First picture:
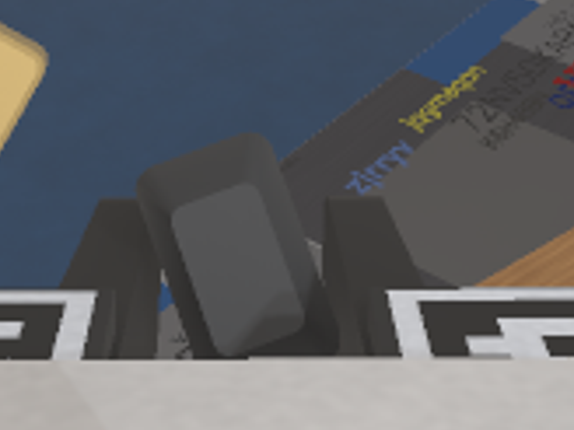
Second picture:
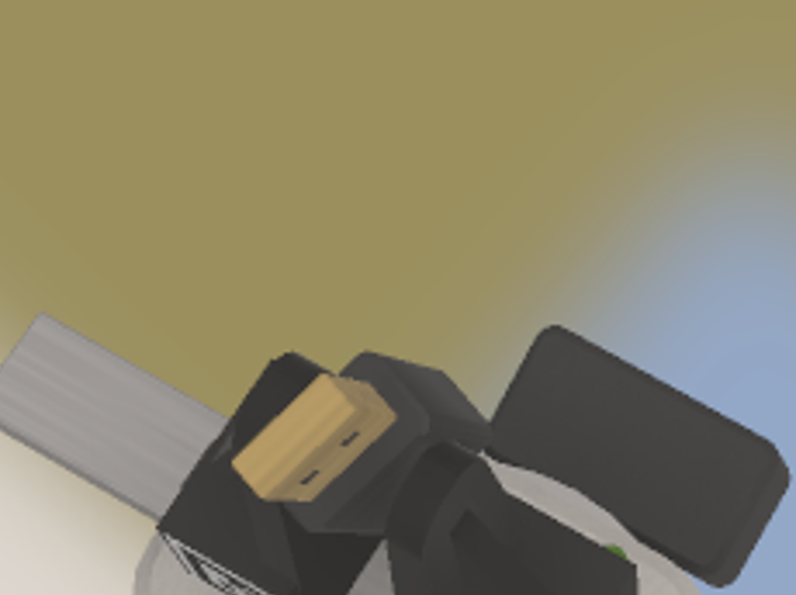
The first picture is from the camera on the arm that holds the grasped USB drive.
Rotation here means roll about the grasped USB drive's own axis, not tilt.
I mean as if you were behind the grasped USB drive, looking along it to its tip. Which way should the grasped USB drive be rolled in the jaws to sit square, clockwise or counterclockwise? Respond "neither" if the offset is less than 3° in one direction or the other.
clockwise
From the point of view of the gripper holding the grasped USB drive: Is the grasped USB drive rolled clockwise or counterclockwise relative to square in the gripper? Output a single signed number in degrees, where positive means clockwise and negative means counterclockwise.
-20
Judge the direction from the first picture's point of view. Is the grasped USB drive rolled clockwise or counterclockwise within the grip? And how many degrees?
counterclockwise, 20°
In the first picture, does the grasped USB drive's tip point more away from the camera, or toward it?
away
